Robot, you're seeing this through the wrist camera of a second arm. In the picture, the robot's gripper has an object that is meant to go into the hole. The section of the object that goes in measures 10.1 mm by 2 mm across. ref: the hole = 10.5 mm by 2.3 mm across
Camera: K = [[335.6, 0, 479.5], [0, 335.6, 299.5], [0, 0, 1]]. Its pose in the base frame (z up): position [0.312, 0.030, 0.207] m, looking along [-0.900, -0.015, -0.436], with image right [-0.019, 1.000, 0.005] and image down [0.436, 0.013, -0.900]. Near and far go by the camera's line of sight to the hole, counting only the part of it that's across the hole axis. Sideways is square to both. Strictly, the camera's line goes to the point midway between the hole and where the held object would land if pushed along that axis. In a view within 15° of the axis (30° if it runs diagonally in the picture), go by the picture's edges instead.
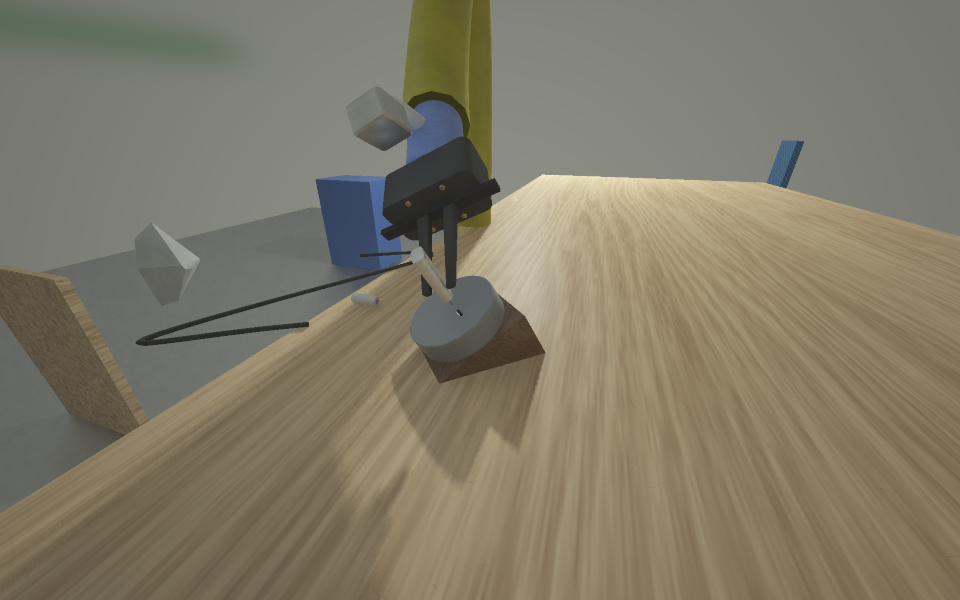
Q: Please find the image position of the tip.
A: (451, 302)
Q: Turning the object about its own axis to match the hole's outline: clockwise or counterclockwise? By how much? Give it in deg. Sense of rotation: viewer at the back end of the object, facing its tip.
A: Can't tell exactly from this view: somewhere between 0° and 33° counterclockwise. I'd look again from closer, or from another side.
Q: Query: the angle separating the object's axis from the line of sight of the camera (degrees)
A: 58
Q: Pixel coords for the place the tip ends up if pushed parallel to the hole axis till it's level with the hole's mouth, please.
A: (458, 311)
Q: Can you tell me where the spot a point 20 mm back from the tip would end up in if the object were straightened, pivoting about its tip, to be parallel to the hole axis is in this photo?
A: (438, 284)
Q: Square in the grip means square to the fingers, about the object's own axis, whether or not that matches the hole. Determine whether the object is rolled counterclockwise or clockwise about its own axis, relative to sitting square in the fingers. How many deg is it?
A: Hard to tell from this view: probably between 16° counterclockwise and 50° counterclockwise. I'd look again from closer, or from another side.
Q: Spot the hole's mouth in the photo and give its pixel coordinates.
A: (459, 312)
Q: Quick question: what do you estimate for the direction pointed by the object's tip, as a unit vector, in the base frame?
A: [-0.22, 0.45, -0.87]
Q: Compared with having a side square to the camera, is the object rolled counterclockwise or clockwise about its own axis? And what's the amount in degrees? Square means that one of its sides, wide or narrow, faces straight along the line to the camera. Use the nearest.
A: Hard to tell from this view: somewhere between 25° clockwise and 9° counterclockwise. A closer look or another angle would help.
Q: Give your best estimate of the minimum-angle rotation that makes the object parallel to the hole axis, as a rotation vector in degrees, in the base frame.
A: [0, 0, 0]
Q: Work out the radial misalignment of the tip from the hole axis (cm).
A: 0.16
